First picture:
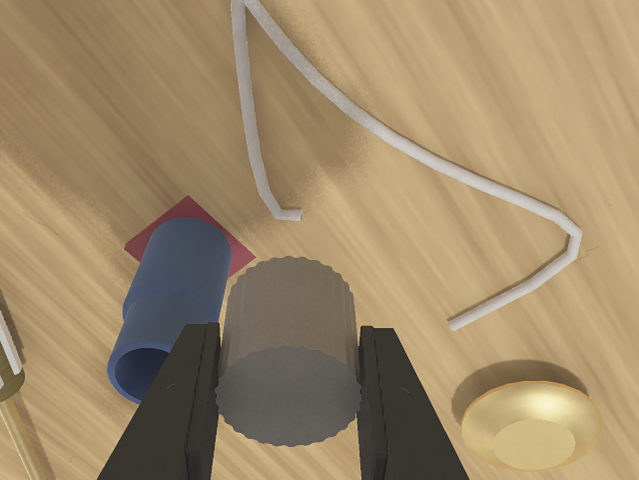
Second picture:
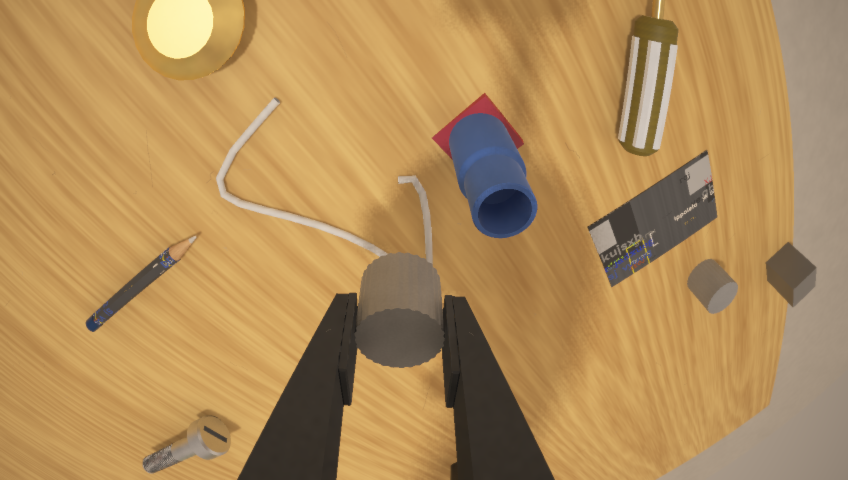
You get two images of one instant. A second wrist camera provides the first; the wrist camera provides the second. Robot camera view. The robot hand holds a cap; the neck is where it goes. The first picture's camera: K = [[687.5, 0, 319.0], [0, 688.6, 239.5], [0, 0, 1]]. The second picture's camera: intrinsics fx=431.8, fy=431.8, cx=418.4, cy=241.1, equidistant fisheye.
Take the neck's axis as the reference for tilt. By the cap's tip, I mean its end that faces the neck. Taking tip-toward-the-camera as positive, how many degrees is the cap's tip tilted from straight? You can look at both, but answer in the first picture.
2.7 degrees
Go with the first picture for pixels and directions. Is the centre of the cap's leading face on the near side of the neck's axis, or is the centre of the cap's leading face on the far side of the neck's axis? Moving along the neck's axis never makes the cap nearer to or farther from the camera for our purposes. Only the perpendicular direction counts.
near side
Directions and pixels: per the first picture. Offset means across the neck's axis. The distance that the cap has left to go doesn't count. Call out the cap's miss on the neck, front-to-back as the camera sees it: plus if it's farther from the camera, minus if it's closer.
-33.0 mm
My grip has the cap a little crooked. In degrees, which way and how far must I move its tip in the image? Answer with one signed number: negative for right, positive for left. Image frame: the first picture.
-2.2°
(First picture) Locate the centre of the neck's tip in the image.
(152, 376)
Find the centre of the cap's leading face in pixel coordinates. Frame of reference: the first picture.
(291, 306)
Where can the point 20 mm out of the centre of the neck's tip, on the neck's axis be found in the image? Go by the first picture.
(132, 439)
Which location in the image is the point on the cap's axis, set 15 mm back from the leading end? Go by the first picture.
(289, 356)
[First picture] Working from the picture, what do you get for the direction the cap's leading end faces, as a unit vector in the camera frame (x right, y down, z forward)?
[-0.02, -0.58, 0.82]
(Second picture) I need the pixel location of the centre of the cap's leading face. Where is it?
(400, 283)
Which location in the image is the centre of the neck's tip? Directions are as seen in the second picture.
(505, 212)
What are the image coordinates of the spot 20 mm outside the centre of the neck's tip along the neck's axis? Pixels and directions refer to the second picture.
(518, 251)
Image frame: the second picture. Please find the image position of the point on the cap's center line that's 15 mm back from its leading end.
(400, 314)
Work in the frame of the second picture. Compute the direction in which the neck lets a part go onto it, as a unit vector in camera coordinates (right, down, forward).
[-0.04, -0.62, 0.78]
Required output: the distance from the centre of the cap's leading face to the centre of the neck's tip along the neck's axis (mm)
5.3
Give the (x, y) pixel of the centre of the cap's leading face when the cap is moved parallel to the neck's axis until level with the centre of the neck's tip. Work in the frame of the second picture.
(400, 273)
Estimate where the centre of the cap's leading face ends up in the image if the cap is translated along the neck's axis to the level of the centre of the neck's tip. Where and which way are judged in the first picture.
(292, 292)
